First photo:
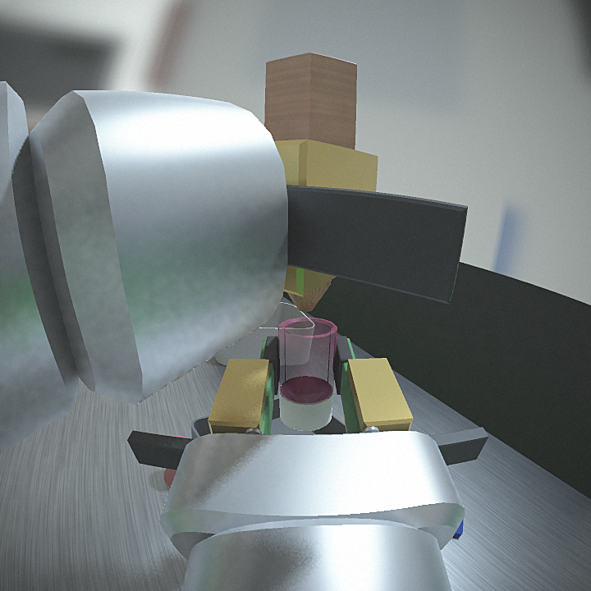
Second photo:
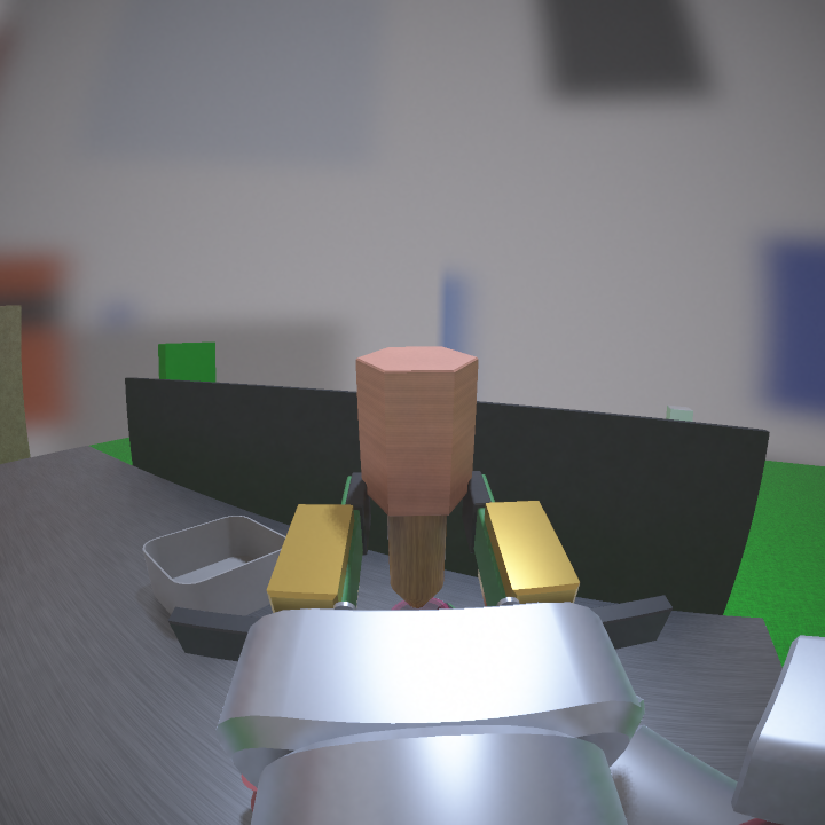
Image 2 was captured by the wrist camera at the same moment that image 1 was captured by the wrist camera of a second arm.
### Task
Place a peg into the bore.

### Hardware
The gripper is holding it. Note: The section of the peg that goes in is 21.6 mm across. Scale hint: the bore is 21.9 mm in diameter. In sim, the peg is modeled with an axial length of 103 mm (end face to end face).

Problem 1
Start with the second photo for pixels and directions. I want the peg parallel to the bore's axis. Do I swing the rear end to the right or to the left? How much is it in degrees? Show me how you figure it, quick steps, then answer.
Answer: Leading end at x=416, y=602
50 mm back along its center line: x=417, y=505
If it were straight, that would be at x=402, y=497
The difference has a component of 13.0 px to the right
At about 2.75 px/mm, that's 13.0 / 2.75 = 4.7 mm
Its rear end leans asin(4.7 / 50) = 5° that way, so its leading end points to the left
Final answer: 5 degrees left

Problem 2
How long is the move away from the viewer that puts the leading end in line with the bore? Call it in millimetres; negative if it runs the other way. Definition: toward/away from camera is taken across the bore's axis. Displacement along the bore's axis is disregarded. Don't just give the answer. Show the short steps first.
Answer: The second photo: leading end at x=416, y=602, bore at x=419, y=614
The first photo: leading end at x=305, y=308, bore at x=307, y=326
Let g be the gap along the axis, d the offset away from the second photo's camera, and s the offset to the right in the second photo
s ≈ -0.2 mm
In the second photo it looks 5.5 mm out along the axis: 0.76 g + 0.65 d = 5.5
In the first photo it looks 8.0 mm out along the axis: 0.94 g + 0.3 d - 0.16 s = 8.0
Solving: g = 9.2 mm, d = -2.3 mm
Final answer: 2.3

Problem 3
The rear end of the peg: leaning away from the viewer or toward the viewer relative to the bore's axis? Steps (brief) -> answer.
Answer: If it were straight, the peg would be seen about 51° from end-on
It's seen about 44° from end-on
Its rear end leans 51 - 44 = 7° toward the viewer, so its leading end points away from the viewer
Final answer: Toward
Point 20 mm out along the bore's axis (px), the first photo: x=308, y=284
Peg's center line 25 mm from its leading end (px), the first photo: x=306, y=255
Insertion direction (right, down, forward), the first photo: [-0.01, 0.97, 0.26]
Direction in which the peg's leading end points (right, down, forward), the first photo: [-0.02, 0.91, 0.41]
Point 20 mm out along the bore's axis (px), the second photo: x=414, y=579
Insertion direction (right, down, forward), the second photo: [0.11, 0.96, 0.24]
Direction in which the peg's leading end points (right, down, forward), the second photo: [0.00, 0.93, 0.37]
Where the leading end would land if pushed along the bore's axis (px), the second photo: x=419, y=618
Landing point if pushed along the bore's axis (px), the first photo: x=304, y=327
